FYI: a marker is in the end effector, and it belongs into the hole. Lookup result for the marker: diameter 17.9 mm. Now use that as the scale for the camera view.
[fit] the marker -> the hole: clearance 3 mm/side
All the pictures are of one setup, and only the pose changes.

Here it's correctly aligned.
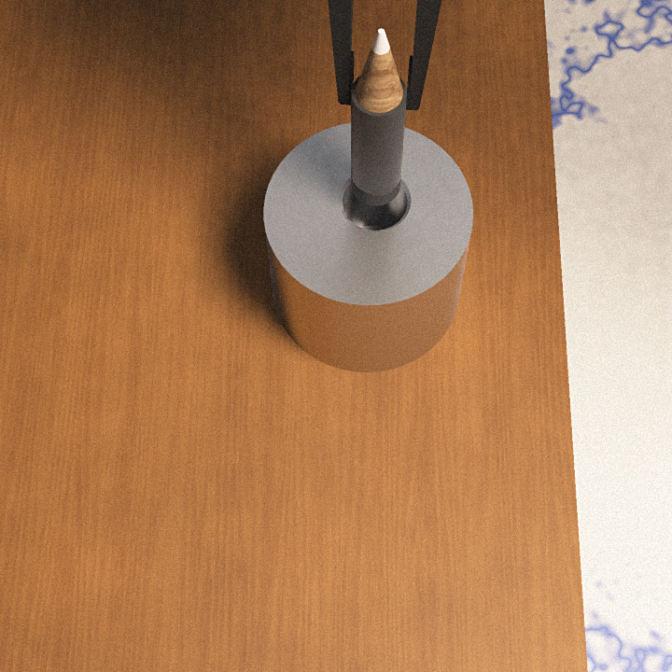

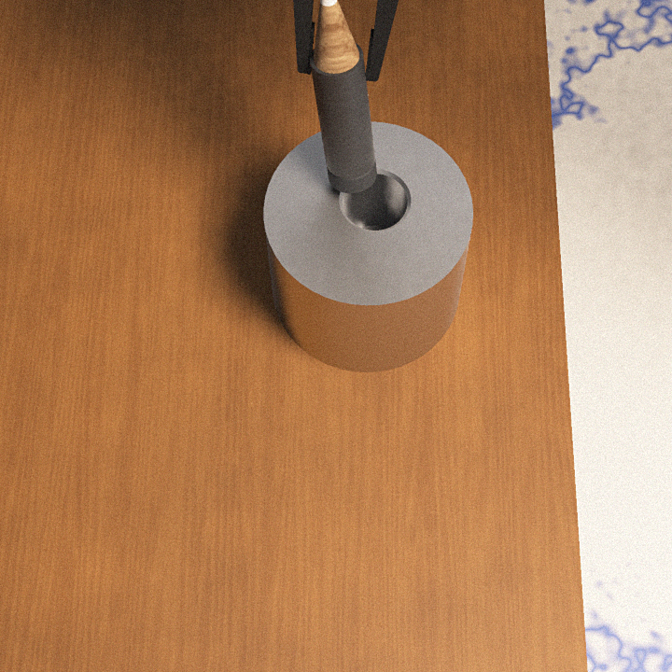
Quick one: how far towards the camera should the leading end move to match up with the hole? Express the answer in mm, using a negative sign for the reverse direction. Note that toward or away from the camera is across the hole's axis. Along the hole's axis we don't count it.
6.8

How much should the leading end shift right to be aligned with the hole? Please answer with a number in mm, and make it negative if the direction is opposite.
8.3
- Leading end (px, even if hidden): (352, 176)
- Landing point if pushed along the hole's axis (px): (352, 183)
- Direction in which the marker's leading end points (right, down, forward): [0.10, 0.58, 0.81]

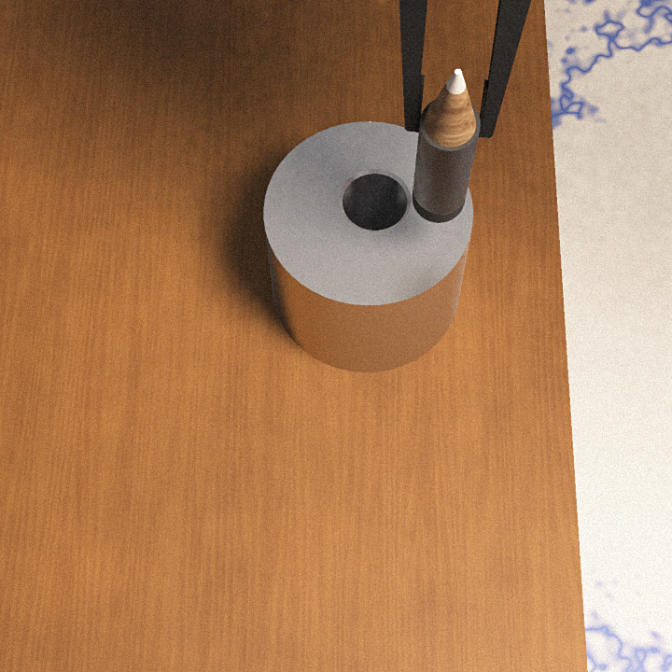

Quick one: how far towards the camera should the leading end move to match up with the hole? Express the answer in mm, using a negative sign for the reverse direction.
-17.2

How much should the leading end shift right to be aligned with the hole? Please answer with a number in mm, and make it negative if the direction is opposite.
-22.3
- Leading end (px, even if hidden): (438, 199)
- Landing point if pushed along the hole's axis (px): (432, 246)
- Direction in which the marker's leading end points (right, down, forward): [0.02, 0.28, 0.96]

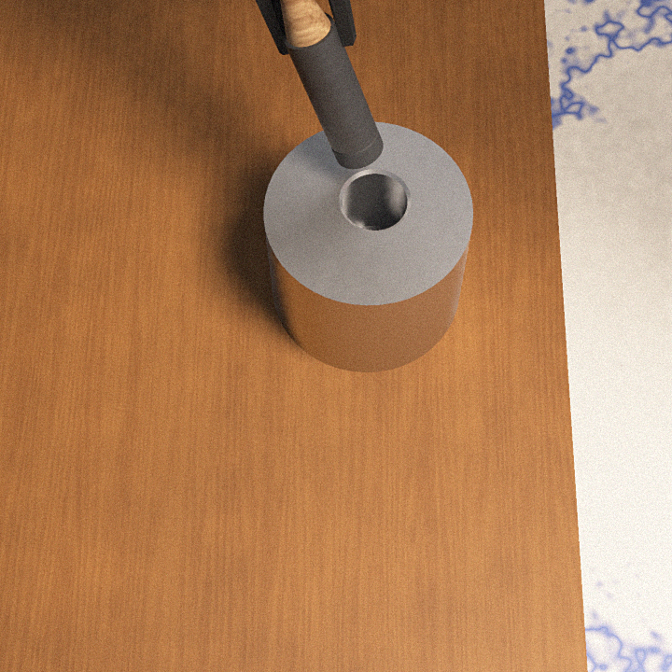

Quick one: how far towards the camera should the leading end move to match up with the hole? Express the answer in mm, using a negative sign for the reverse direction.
11.2

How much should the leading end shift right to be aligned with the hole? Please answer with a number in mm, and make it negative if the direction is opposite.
5.8
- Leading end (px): (360, 152)
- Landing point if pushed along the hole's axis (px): (360, 173)
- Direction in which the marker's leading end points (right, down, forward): [0.30, 0.58, 0.76]

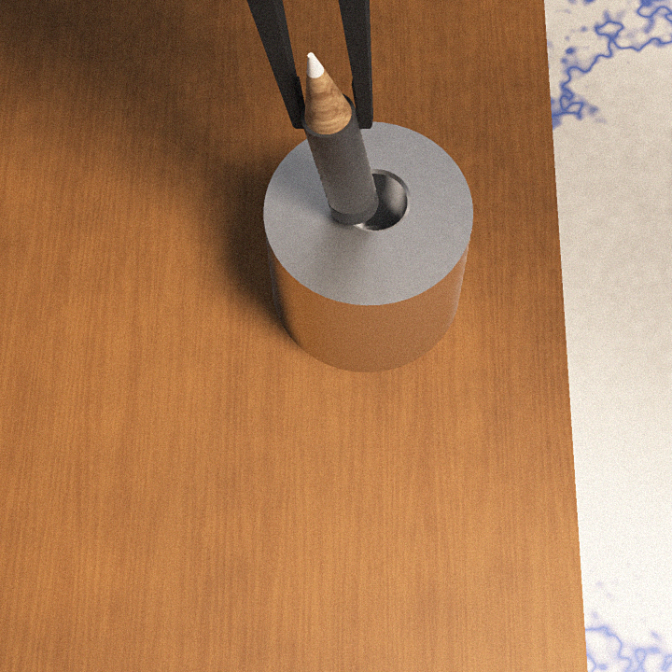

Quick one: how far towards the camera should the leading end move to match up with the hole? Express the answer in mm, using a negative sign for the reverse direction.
-4.5

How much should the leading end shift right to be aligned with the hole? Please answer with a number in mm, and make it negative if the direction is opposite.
7.4
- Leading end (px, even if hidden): (354, 204)
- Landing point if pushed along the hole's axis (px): (354, 210)
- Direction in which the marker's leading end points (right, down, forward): [0.16, 0.41, 0.90]

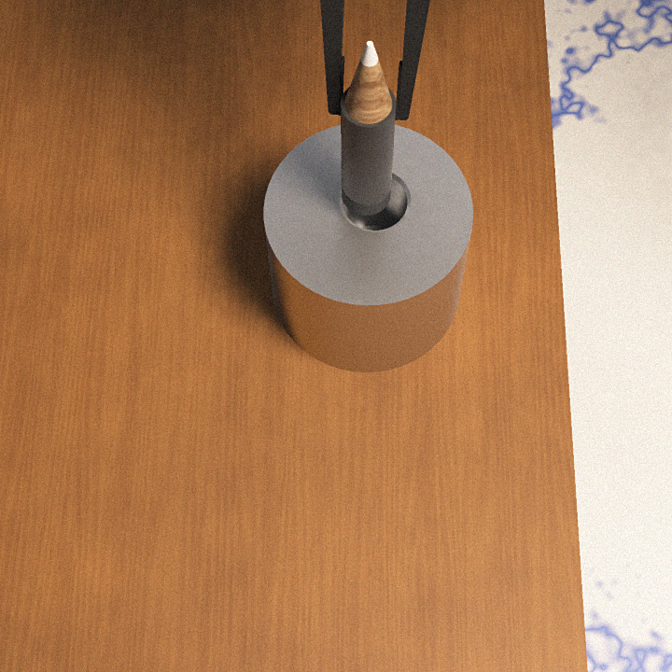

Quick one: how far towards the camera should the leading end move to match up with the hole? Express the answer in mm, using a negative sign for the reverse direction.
-2.2

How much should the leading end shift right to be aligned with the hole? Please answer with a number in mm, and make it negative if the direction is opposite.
3.3
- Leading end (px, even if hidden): (366, 195)
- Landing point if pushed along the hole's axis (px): (365, 205)
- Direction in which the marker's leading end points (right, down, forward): [0.01, 0.40, 0.92]

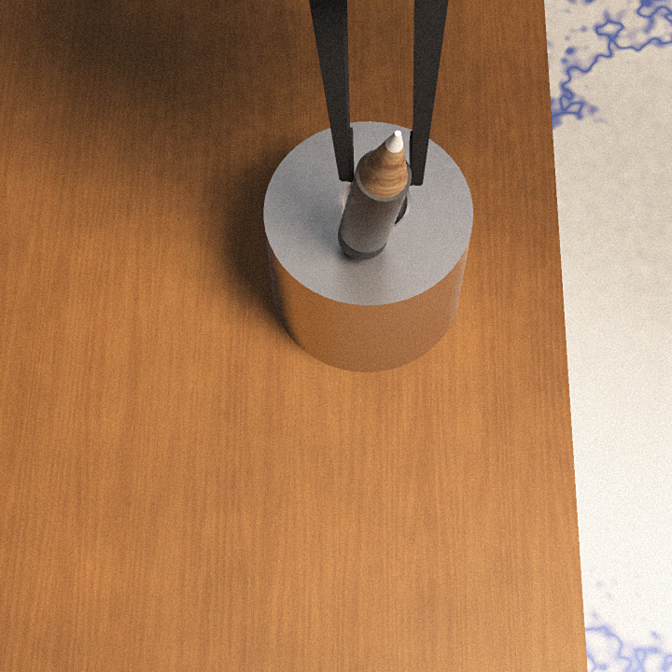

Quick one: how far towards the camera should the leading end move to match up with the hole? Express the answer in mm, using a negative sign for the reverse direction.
-18.9

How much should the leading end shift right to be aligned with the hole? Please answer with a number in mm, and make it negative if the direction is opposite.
4.3
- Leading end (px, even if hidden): (362, 237)
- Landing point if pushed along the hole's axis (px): (362, 245)
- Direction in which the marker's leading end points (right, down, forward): [-0.10, 0.26, 0.96]

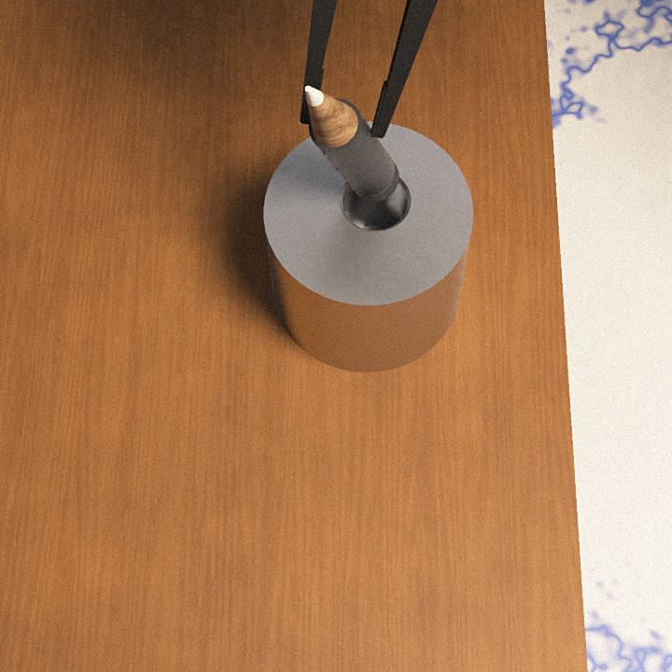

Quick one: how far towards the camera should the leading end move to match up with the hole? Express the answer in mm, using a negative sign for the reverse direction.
6.6

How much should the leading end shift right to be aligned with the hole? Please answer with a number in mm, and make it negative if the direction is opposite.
-0.1
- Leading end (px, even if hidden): (376, 179)
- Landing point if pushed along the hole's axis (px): (375, 184)
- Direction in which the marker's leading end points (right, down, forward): [0.26, 0.19, 0.95]
